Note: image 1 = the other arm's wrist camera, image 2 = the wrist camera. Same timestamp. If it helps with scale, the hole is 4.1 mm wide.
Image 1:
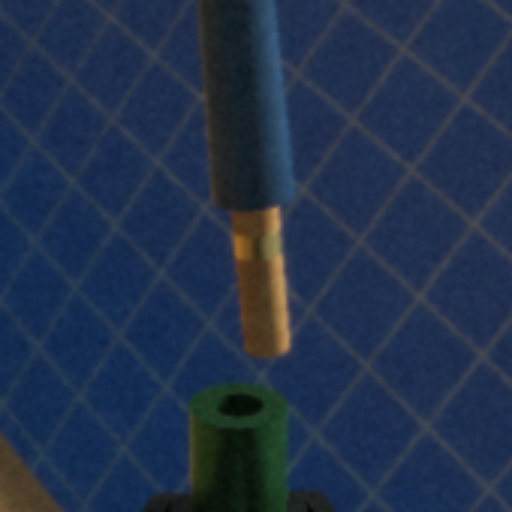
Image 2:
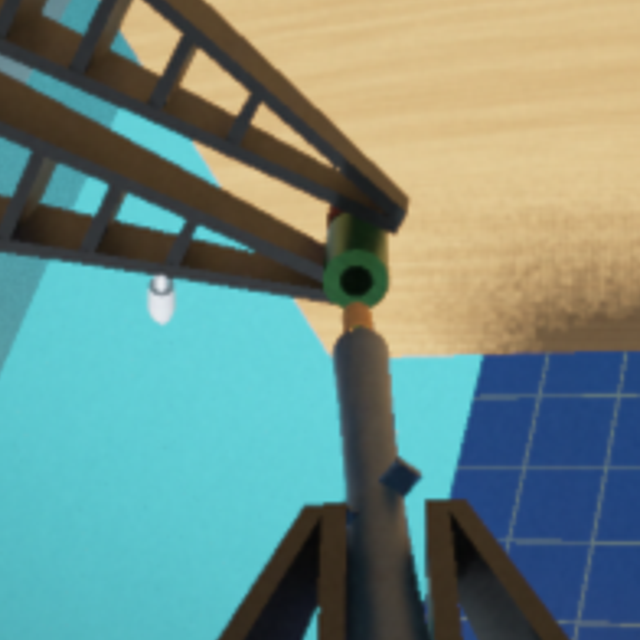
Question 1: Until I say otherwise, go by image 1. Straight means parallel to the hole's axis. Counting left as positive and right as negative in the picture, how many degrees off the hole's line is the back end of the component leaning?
5°
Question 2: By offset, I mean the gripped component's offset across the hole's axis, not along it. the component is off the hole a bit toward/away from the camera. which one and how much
away, 1.3 mm
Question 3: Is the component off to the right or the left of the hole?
It's off to the right.
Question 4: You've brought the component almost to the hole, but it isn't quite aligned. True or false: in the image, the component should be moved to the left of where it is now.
True
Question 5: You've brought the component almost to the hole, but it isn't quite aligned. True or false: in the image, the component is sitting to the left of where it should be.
False
